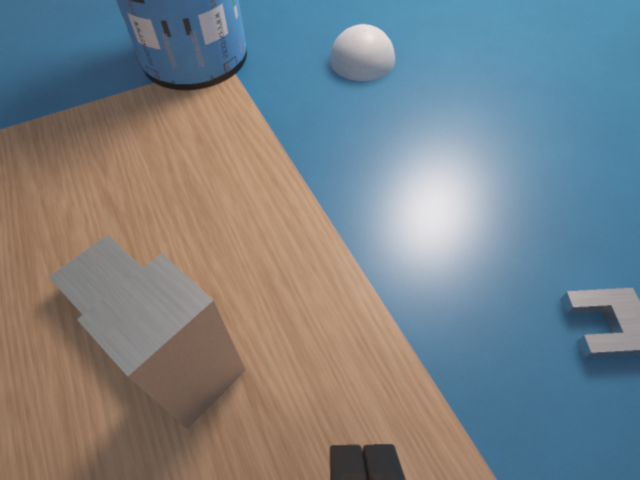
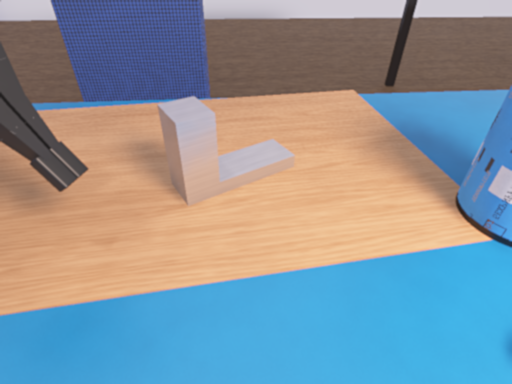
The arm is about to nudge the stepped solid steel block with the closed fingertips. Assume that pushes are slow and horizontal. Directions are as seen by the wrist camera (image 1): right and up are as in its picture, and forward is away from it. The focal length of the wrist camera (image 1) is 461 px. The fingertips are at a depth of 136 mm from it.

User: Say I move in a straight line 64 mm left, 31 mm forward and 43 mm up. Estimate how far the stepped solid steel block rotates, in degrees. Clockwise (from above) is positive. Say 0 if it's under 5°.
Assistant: -12

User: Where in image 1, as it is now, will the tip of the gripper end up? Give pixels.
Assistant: [177, 298]

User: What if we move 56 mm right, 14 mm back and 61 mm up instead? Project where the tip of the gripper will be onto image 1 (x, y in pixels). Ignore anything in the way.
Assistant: [578, 251]

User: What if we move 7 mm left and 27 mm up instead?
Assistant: [339, 367]

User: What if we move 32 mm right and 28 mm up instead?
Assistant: [469, 362]

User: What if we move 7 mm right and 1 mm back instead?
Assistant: [388, 460]

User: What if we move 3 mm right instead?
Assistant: [372, 457]

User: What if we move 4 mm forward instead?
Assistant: [361, 451]
